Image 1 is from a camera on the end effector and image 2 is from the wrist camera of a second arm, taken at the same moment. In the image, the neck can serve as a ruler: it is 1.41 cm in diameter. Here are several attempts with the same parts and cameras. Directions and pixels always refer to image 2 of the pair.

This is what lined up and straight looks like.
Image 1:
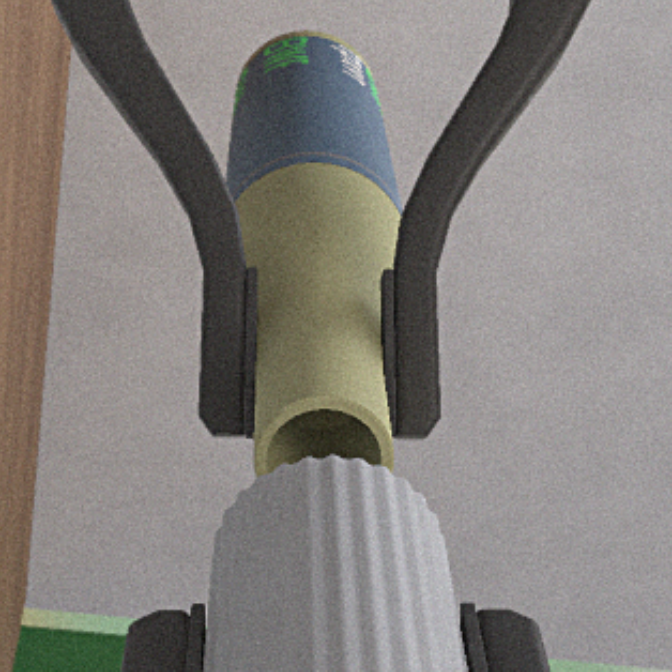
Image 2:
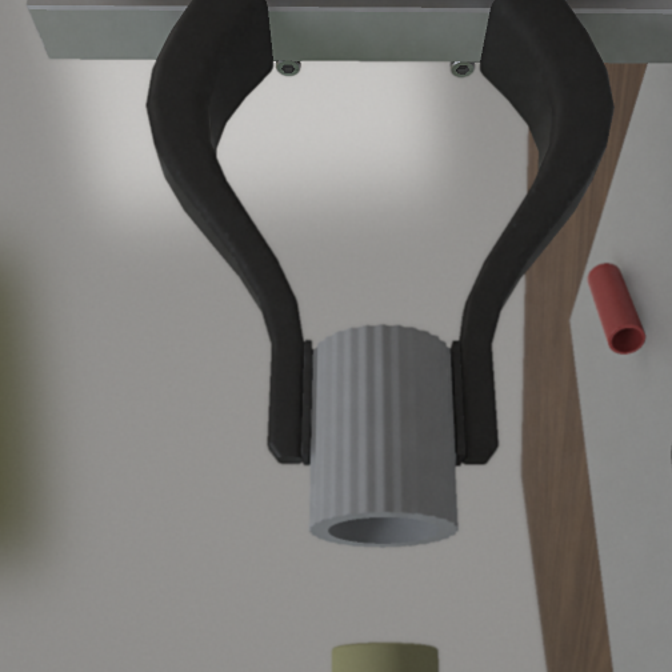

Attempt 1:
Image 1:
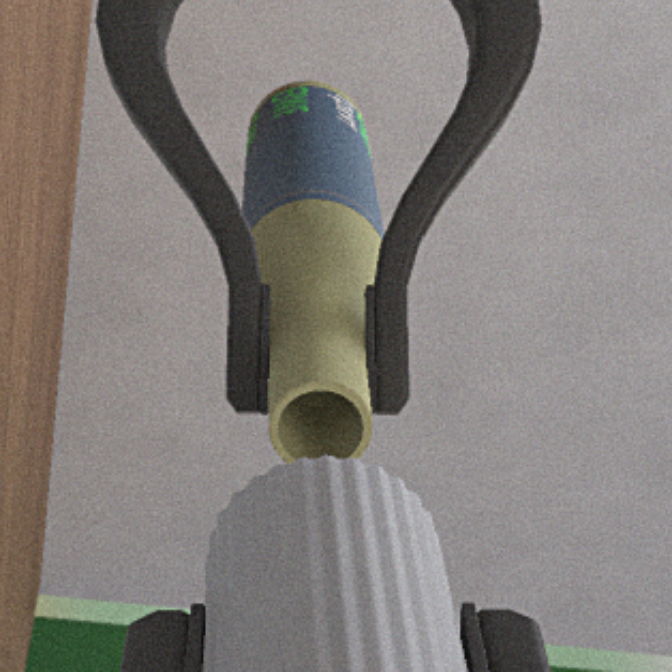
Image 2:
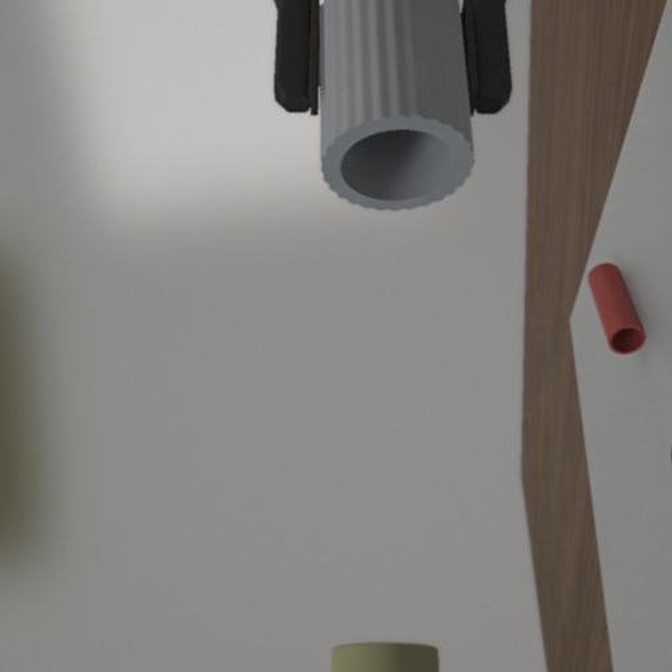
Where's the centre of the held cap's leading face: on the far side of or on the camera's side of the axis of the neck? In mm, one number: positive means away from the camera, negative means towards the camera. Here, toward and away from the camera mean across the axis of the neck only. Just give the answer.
-22.9

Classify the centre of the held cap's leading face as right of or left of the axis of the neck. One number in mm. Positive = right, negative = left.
2.7

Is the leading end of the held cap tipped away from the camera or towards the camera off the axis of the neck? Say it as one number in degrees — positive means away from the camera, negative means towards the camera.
0
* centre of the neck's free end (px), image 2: (384,648)
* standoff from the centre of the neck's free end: 59.9 mm

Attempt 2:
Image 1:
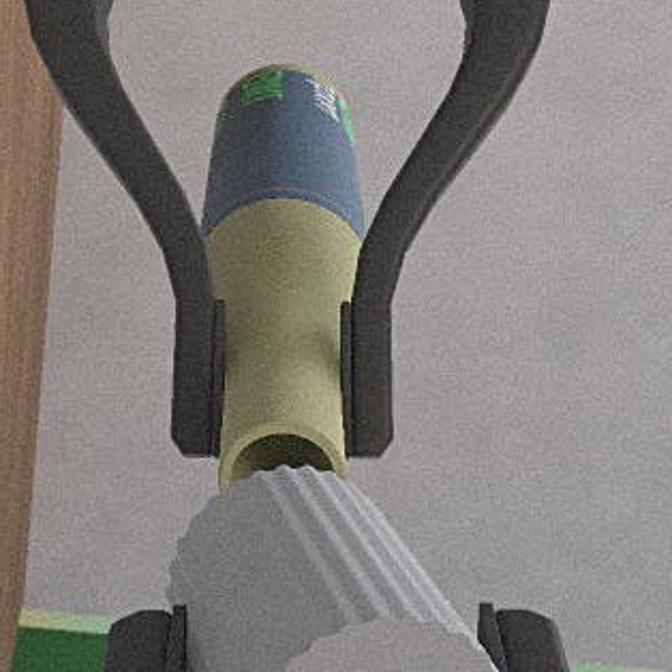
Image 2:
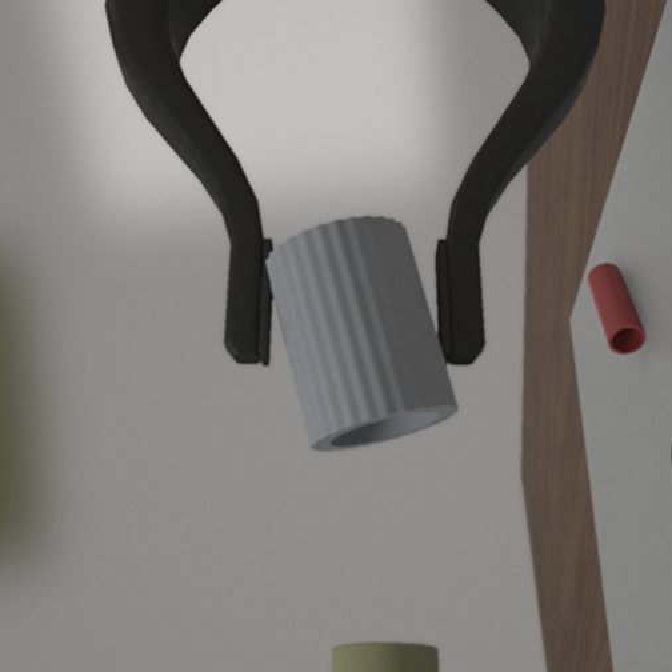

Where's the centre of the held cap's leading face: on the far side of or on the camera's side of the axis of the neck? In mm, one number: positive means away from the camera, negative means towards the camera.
-8.0

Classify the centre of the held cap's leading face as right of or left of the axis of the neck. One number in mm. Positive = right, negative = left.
0.4

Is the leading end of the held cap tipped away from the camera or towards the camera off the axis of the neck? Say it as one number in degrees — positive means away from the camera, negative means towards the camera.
10
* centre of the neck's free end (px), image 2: (384,648)
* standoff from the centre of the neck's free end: 27.7 mm
